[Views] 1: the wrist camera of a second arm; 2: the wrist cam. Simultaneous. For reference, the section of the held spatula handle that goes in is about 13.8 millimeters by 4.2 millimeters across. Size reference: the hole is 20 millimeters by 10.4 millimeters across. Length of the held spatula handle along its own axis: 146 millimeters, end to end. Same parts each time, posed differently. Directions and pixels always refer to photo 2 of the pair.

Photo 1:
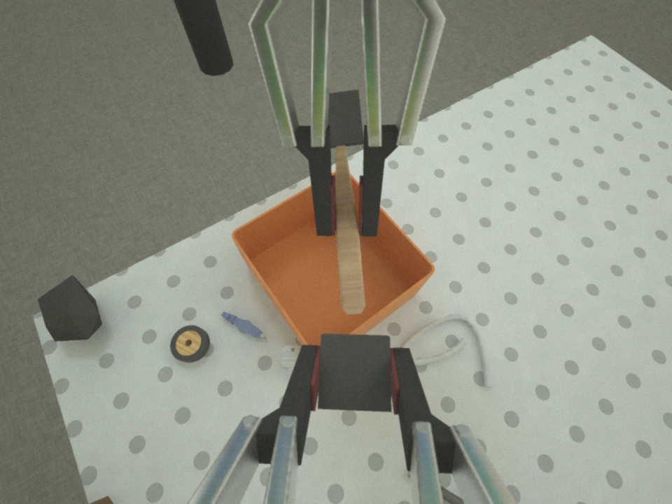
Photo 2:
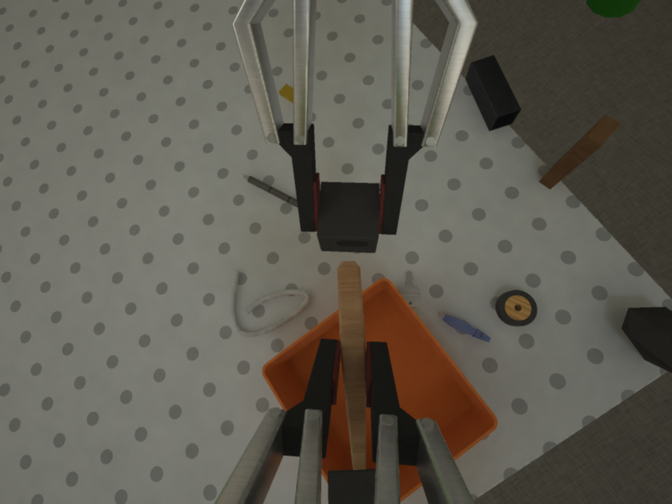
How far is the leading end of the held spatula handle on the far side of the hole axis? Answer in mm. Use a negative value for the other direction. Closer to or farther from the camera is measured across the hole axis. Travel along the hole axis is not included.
-1
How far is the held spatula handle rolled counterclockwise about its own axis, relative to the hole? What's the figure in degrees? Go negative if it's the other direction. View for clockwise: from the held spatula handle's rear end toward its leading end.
-3
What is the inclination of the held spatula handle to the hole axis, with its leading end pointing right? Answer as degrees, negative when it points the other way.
-5
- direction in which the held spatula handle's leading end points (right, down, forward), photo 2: [-0.03, -0.91, 0.41]

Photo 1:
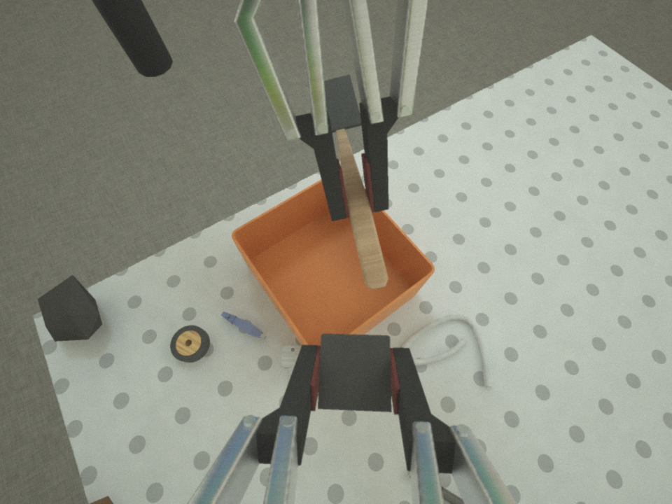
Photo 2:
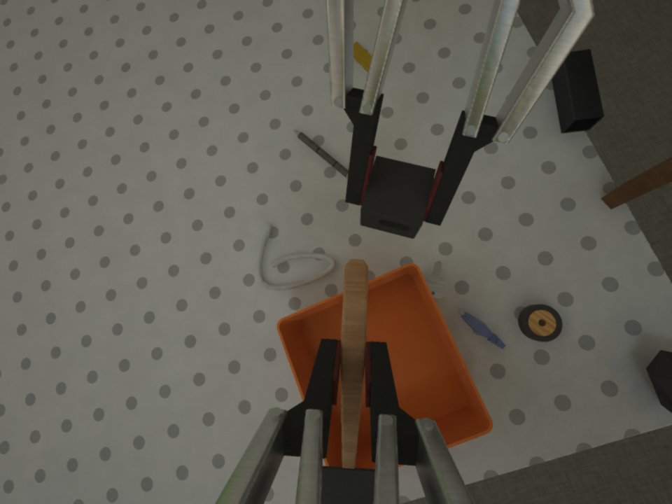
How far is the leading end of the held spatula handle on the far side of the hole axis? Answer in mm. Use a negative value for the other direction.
-2
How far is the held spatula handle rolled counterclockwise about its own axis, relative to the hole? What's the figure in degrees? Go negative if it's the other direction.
-4
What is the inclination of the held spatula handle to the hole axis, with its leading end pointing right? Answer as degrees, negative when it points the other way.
-13
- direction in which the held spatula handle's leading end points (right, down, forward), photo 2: [0.06, -0.95, 0.31]

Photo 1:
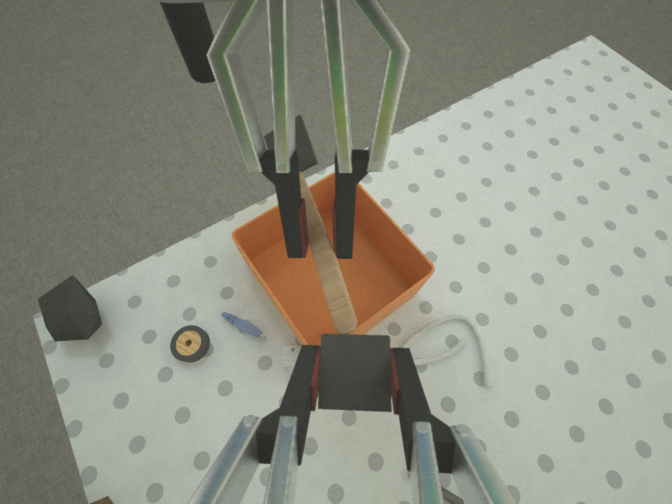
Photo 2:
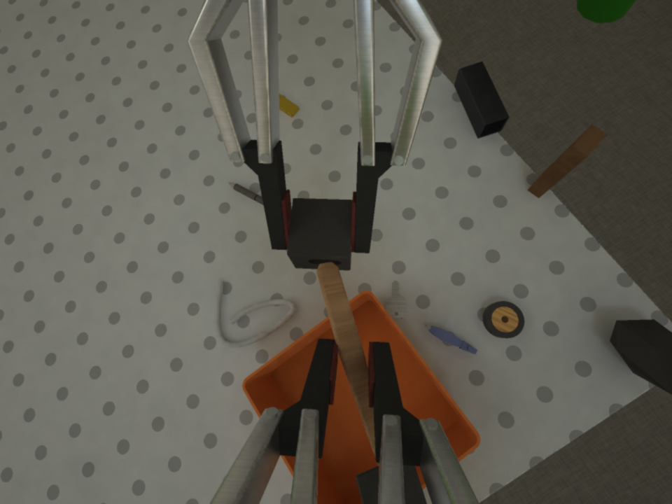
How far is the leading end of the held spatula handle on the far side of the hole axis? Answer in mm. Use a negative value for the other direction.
-2
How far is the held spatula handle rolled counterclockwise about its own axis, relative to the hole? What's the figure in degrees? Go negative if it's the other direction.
-20
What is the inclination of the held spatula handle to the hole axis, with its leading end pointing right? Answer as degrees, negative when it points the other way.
-19
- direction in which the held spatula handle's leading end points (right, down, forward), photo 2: [-0.28, -0.90, 0.33]

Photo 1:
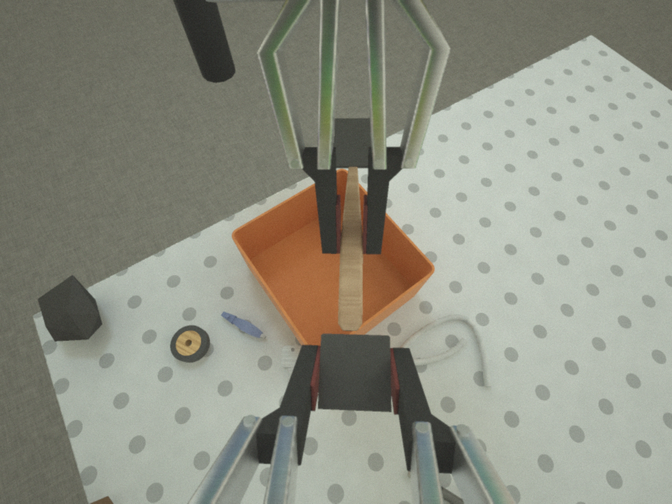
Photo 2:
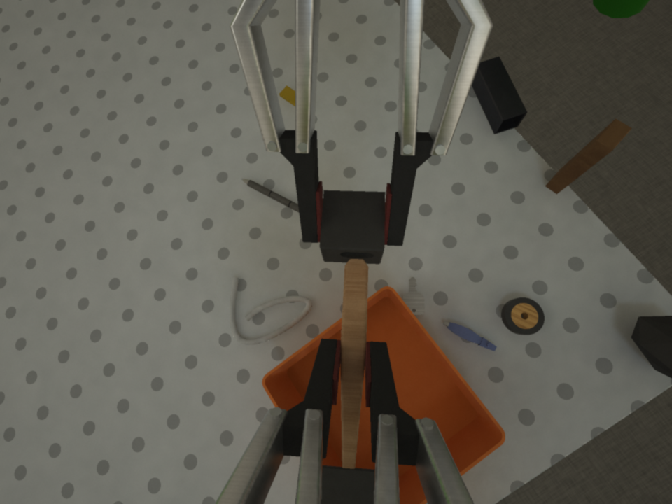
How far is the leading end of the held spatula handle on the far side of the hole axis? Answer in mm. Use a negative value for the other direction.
0
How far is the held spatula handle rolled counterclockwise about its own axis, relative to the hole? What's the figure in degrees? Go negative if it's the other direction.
0
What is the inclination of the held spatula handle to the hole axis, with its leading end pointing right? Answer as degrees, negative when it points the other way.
0
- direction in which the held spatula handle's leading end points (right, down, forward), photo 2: [0.06, -0.95, 0.31]
